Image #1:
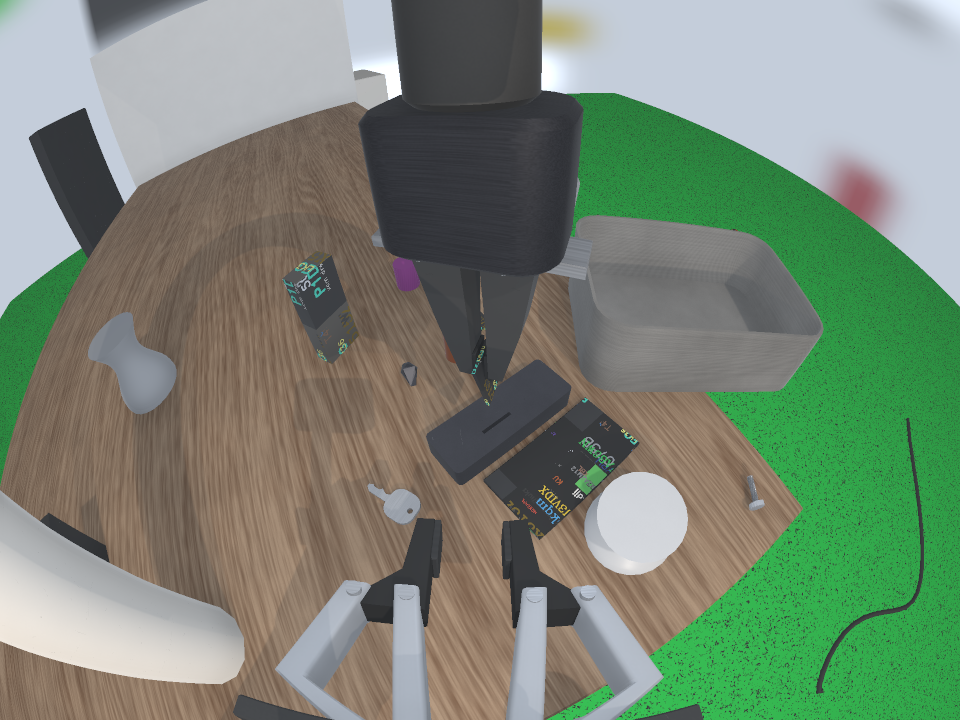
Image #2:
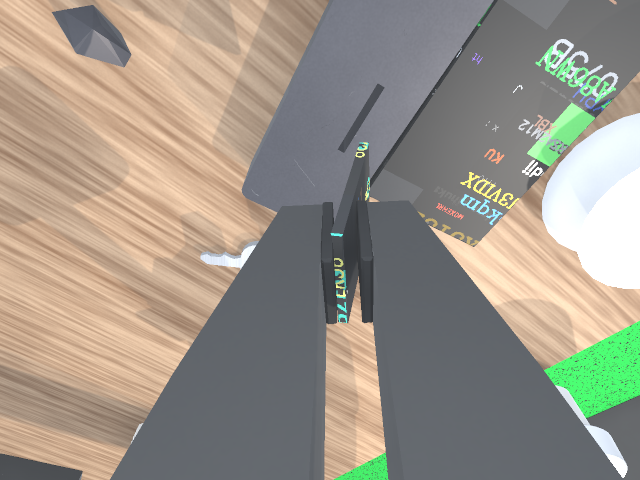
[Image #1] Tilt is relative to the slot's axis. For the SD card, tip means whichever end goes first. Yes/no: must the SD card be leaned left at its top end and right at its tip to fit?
no

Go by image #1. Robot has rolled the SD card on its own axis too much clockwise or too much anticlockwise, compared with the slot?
anticlockwise

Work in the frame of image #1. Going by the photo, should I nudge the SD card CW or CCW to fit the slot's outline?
Nudge it 32° CW.

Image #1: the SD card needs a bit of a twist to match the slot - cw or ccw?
cw

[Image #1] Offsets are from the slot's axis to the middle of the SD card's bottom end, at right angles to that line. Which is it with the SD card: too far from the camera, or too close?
Too close to the camera, 1.1 mm.

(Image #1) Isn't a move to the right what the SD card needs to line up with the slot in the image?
Yes
